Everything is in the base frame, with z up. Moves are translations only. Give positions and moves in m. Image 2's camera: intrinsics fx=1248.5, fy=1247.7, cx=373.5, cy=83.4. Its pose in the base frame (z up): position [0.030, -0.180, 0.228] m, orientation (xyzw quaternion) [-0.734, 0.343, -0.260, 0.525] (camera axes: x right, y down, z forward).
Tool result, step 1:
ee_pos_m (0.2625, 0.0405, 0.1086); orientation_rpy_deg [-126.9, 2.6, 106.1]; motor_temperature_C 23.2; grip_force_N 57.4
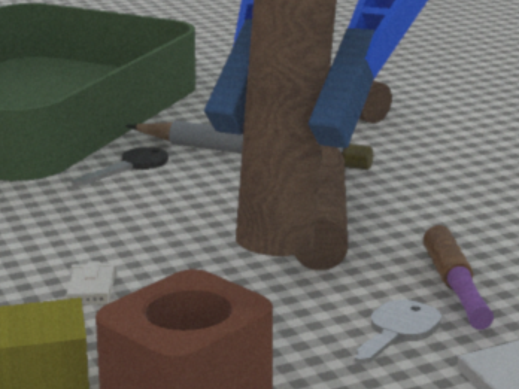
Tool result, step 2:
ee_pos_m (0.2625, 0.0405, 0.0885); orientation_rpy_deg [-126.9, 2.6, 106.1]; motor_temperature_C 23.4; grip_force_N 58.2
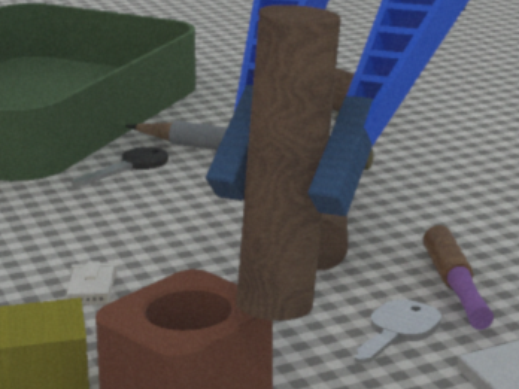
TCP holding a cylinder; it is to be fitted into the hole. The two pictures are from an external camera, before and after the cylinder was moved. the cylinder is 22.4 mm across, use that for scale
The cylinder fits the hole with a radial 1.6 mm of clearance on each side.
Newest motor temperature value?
23.4 C
